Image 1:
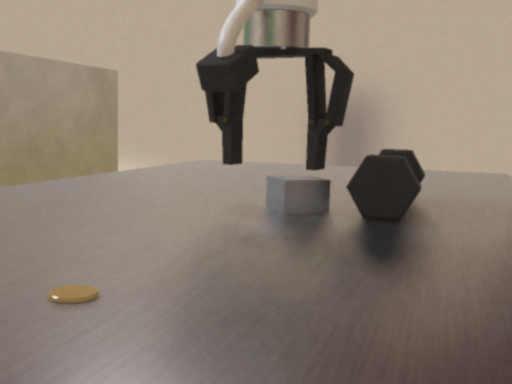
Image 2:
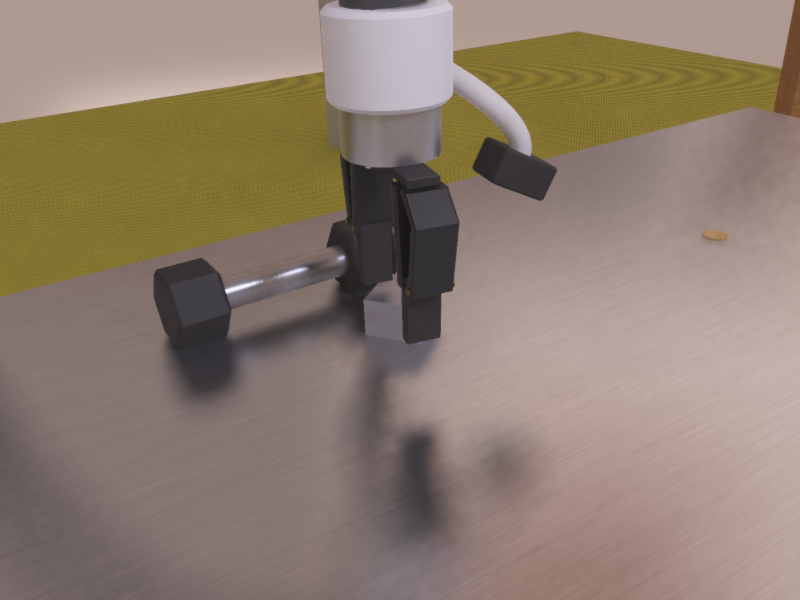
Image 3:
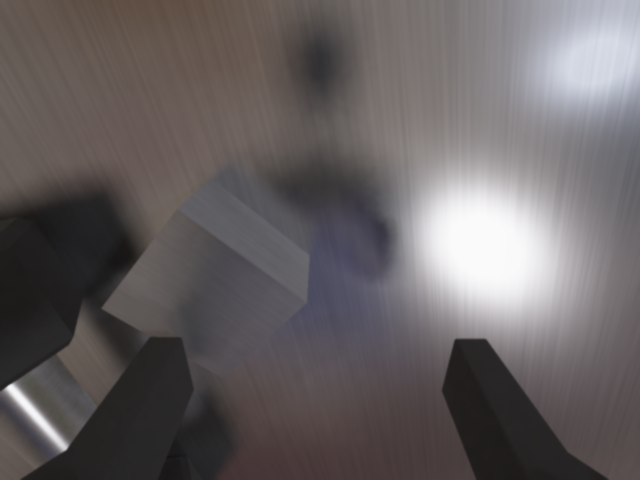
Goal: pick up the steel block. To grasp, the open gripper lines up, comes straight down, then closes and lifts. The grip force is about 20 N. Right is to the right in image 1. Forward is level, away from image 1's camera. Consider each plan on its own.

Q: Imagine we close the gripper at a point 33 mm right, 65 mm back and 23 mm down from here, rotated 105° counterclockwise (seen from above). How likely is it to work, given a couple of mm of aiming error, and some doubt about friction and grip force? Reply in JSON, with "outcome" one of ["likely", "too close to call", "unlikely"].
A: {"outcome": "unlikely"}

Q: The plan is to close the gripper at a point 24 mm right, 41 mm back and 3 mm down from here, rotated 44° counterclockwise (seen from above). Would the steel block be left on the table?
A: Yes

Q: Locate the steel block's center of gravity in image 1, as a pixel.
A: [297, 193]

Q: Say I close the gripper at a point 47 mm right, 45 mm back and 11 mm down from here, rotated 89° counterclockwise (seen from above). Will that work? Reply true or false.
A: false

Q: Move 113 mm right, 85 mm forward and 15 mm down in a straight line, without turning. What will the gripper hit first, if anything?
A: The dumbbell

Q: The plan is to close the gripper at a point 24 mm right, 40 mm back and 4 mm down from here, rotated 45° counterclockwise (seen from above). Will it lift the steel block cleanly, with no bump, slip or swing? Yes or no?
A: No
